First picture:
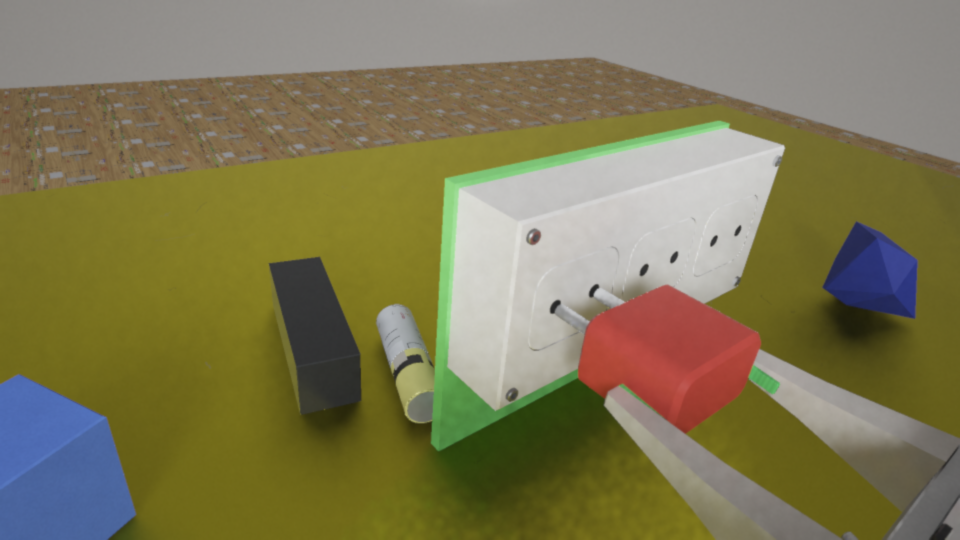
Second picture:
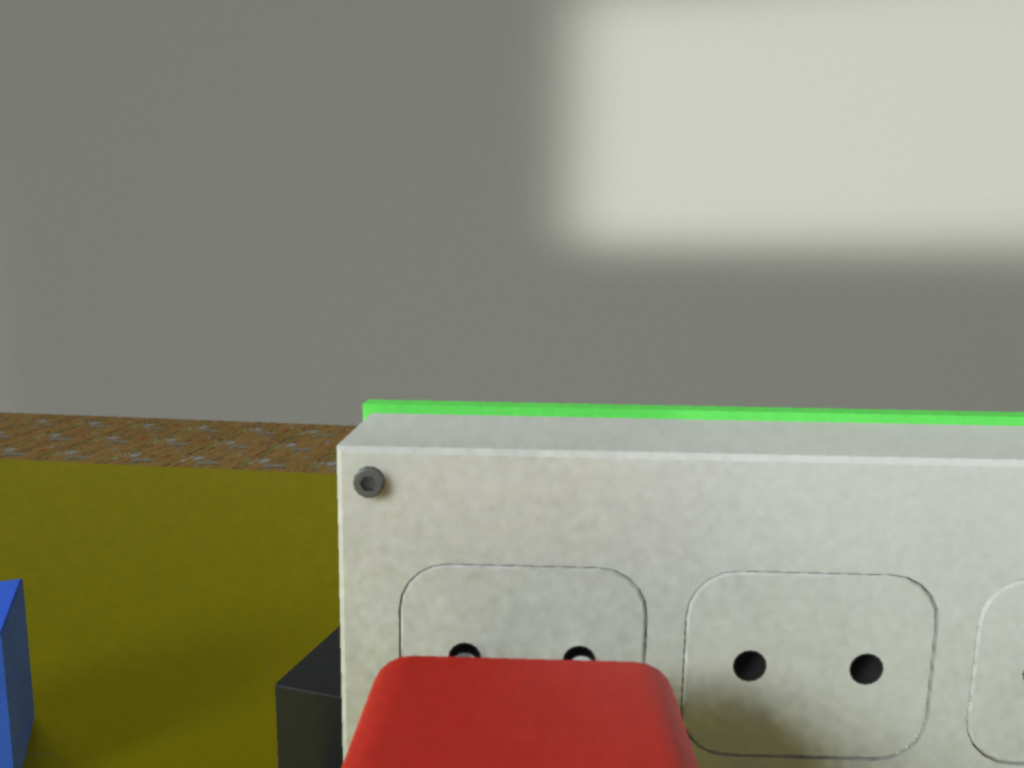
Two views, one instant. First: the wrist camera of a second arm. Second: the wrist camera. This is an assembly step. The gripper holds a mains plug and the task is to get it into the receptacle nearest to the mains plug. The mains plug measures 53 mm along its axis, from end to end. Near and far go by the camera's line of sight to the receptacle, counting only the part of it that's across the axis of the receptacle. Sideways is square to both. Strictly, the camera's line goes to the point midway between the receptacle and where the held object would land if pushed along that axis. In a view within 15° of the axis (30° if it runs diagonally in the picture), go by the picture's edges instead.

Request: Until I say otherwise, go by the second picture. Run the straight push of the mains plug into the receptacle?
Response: Yes. It's lined up and straight, so slide it straight in.
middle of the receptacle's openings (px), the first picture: (575, 298)
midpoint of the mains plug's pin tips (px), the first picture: (578, 300)
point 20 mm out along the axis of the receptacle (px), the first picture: (621, 327)
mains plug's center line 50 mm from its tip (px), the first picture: (708, 384)
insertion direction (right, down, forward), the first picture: [-0.62, -0.42, 0.66]
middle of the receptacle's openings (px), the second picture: (521, 659)
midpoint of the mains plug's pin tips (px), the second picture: (523, 665)
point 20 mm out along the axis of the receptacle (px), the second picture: (520, 732)
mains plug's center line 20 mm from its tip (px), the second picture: (521, 740)
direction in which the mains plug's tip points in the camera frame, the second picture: [0.03, -0.15, 0.99]
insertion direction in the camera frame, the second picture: [0.03, -0.15, 0.99]
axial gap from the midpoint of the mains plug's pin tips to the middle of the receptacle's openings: 1 mm
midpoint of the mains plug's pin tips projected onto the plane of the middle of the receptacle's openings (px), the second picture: (523, 661)
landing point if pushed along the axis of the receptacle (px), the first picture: (575, 299)
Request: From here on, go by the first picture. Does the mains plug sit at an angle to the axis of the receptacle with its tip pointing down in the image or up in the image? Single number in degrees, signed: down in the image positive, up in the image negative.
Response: 0
